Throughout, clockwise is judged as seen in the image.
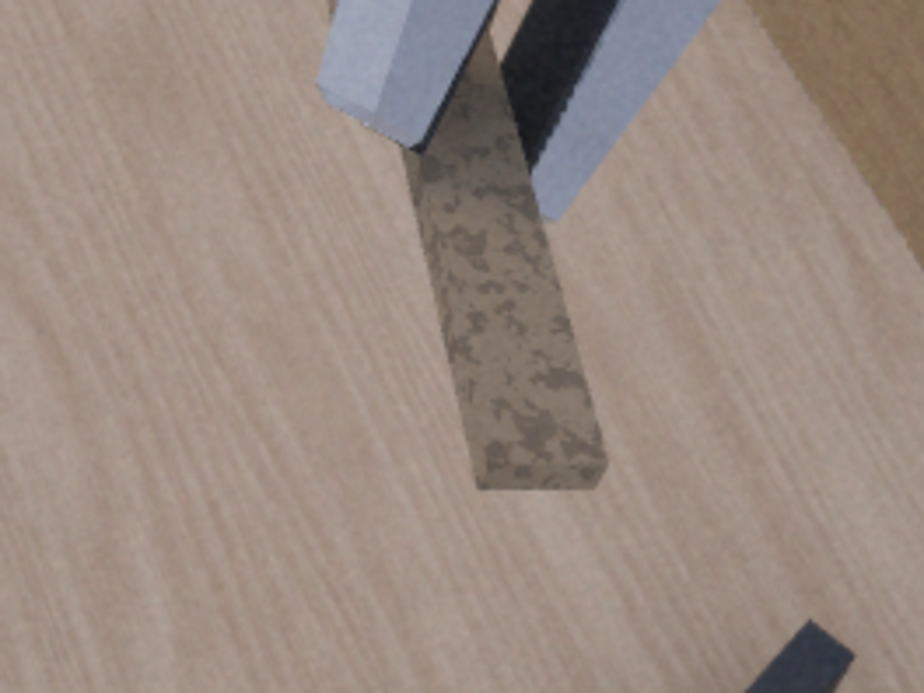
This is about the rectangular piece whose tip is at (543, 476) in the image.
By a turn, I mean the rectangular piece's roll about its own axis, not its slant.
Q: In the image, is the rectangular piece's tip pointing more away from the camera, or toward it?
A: Toward

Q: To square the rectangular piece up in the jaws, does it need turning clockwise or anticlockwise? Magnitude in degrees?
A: Clockwise, 28 degrees
